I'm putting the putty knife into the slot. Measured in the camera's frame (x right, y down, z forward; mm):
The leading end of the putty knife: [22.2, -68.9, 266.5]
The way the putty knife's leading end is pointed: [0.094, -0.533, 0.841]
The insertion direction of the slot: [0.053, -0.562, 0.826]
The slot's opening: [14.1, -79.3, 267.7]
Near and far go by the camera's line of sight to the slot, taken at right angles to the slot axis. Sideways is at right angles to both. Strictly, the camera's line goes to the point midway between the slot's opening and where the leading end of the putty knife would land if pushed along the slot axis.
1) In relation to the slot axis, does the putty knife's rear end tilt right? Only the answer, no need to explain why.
no

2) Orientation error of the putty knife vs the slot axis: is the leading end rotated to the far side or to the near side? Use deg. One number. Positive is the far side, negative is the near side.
2.0

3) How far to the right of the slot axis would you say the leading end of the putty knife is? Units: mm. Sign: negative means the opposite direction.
8

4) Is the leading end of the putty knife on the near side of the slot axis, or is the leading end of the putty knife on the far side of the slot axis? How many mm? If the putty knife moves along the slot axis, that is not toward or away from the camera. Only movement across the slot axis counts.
8 mm to the far side
